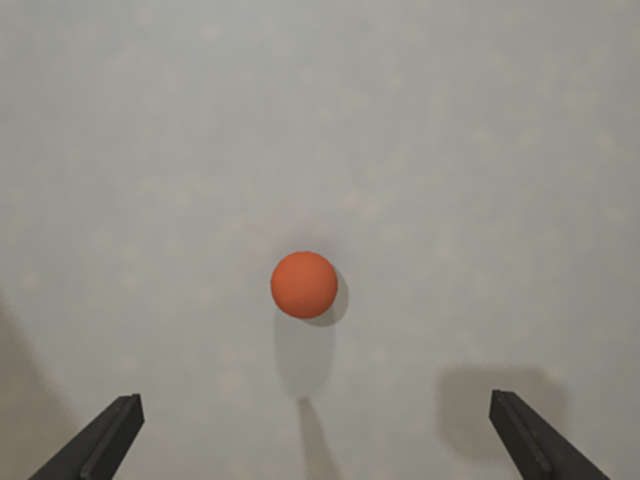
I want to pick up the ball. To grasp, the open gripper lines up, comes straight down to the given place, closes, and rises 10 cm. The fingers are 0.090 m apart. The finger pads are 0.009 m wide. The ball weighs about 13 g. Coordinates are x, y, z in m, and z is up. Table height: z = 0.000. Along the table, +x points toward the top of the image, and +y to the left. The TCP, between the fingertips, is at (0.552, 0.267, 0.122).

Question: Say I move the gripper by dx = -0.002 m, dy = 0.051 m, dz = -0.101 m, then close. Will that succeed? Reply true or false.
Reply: false

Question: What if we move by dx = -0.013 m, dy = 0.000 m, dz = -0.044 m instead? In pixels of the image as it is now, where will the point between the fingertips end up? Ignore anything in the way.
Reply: (317, 353)

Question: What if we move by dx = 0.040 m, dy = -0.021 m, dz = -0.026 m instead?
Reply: (387, 229)

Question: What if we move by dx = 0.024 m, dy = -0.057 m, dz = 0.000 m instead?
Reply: (549, 322)

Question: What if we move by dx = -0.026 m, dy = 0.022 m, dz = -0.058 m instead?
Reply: (264, 360)

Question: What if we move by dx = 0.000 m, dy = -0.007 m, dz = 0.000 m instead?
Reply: (342, 404)

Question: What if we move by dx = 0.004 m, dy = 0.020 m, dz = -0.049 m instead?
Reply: (262, 305)
